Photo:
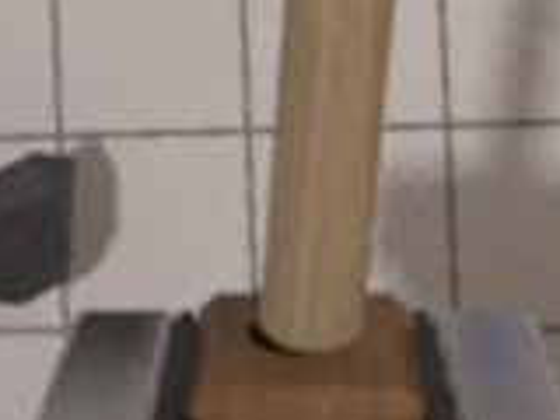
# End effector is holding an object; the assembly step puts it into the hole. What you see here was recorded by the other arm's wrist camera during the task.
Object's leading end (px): (310, 333)
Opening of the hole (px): (298, 330)
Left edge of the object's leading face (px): (272, 331)
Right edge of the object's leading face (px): (348, 336)
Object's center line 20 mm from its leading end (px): (324, 169)
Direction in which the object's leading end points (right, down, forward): [-0.08, 0.97, 0.22]
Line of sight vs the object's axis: 61 degrees
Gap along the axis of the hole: 0.5 mm
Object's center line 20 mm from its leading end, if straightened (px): (310, 166)
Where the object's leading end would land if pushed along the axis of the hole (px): (310, 338)
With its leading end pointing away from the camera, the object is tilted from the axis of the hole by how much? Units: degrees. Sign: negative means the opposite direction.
+2
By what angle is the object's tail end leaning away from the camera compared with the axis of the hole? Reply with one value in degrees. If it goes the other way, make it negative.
-2
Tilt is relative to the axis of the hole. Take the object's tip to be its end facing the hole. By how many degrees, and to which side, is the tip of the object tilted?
5° to the left
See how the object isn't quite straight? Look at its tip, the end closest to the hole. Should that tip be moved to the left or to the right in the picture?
Right
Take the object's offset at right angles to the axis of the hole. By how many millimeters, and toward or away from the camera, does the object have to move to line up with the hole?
1.8 mm away from the camera.
